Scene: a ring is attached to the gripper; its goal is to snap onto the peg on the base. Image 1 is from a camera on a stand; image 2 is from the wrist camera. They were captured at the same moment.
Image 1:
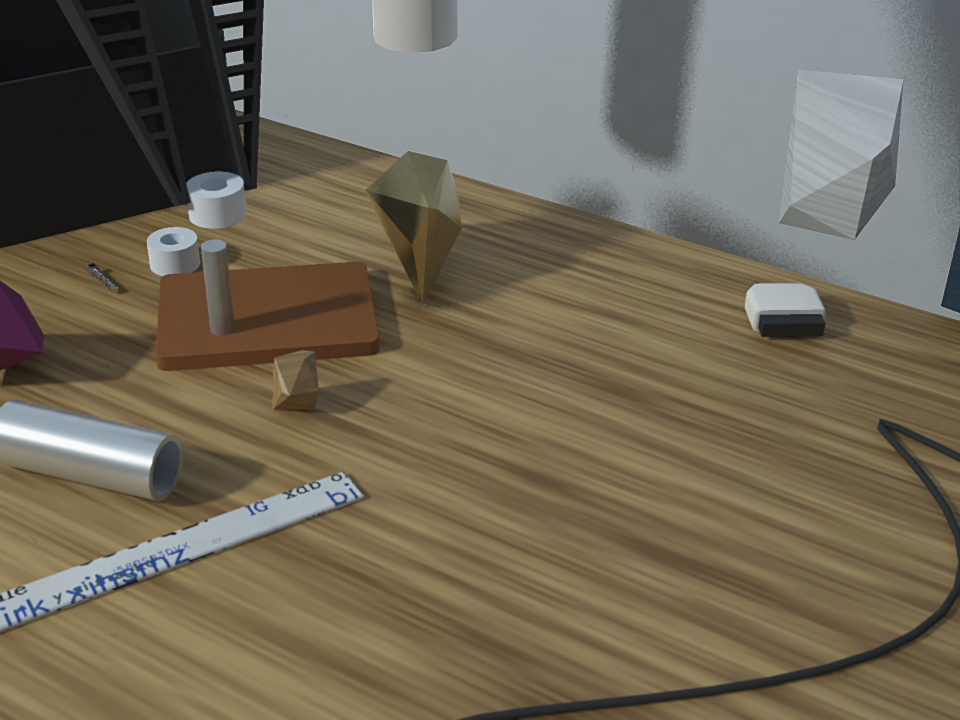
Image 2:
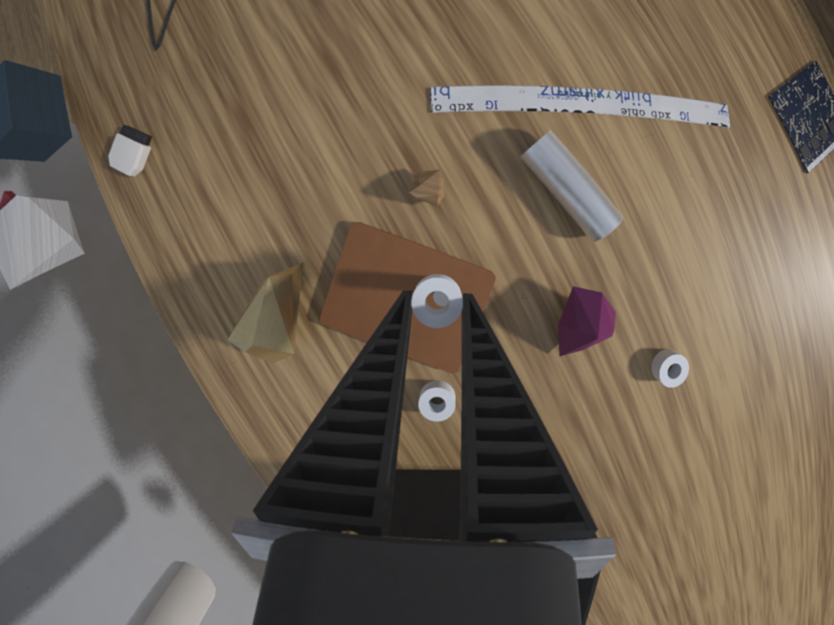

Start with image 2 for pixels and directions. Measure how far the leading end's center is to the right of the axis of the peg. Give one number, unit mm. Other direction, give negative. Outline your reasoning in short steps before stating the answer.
Leading end at (437, 297), peg at (443, 296)
Gap along the axis ≈ 13.1 mm
Pushed straight on, it lands at (438, 293)
Its miss has a component of 5.4 px left
Scale that way ≈ 2.11 px/mm
Offset = 5.4 / 2.11 = 2.6 mm
=> -2.6

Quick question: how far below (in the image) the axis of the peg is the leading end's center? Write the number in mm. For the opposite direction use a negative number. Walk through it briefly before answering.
Leading end at (437, 297), peg at (443, 296)
Gap along the axis ≈ 13.1 mm
Pushed straight on, it lands at (438, 293)
Its miss has a component of 3.2 px toward the top of the picture
Scale that way ≈ 2.09 px/mm
Offset = 3.2 / 2.09 = 1.5 mm
=> -1.5

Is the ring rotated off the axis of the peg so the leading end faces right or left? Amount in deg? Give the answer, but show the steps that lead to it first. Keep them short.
Leading end at (437, 297)
10 mm back along its center line: (437, 301)
If it were straight, that would be at (436, 301)
The difference has a component of 0.4 px right
At about 2.36 px/mm, that's 0.4 / 2.36 = 0.2 mm
Its tail end leans asin(0.2 / 10) = 1° that way, so its leading end points left
=> 1° left
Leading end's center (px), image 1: (218, 215)
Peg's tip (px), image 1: (213, 245)
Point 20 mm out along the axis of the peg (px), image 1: (208, 198)
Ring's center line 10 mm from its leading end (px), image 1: (215, 191)
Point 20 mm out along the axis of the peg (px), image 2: (442, 304)
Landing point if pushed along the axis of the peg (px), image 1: (221, 245)

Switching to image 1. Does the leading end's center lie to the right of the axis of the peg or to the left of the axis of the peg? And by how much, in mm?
2.9 mm right

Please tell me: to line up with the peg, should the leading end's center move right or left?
Left
